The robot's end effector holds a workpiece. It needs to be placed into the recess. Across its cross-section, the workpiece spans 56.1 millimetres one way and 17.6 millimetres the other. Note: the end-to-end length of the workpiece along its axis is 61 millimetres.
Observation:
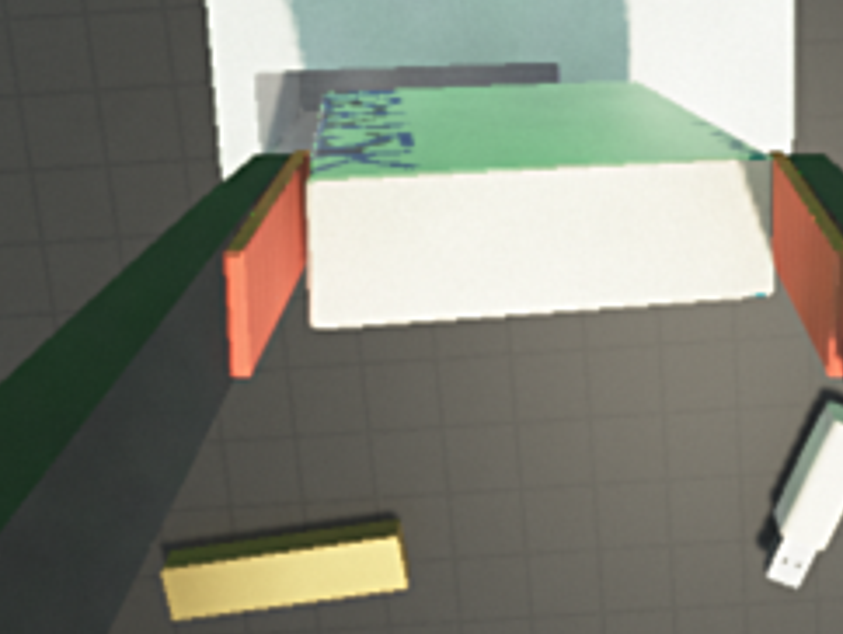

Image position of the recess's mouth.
(409, 114)
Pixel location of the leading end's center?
(487, 136)
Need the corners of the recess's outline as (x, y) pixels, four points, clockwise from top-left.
(252, 71), (560, 61), (563, 156), (260, 166)
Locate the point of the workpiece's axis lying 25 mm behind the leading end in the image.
(507, 169)
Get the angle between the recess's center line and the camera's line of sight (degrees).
18
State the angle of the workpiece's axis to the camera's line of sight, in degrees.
13
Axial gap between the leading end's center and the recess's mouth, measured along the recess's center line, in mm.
12.3 mm
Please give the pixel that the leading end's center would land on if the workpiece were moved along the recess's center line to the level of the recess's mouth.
(490, 115)
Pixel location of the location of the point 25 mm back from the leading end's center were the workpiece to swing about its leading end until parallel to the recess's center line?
(479, 187)
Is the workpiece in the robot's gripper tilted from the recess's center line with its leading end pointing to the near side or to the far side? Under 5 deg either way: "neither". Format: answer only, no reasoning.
far side
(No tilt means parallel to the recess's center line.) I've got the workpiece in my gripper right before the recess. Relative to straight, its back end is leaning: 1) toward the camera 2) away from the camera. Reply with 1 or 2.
1
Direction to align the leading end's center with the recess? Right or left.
left
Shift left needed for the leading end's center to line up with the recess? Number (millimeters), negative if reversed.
14.6
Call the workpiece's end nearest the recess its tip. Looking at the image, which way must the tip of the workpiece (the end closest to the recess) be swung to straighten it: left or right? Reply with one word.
right
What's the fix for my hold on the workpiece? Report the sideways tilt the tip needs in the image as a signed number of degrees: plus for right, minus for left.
8°
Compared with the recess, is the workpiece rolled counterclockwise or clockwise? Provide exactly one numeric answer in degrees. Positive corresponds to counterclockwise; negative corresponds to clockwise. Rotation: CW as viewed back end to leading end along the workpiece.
-2
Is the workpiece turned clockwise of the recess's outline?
Yes.
